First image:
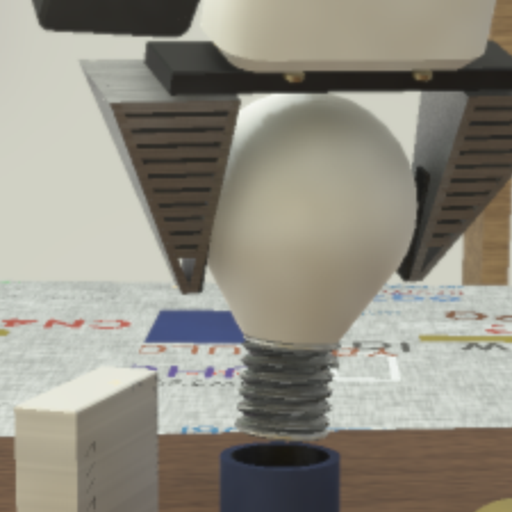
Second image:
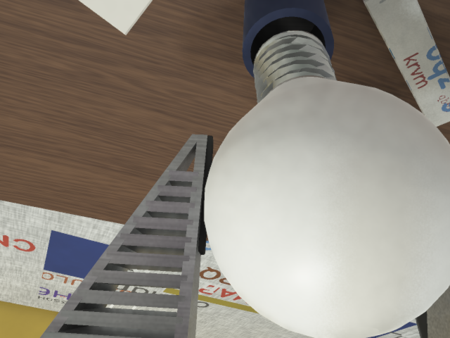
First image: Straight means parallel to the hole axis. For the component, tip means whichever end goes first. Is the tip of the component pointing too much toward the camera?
Yes
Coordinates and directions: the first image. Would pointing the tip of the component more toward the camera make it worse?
Yes
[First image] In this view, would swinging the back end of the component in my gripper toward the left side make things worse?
No
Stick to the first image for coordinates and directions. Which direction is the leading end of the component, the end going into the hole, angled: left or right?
left
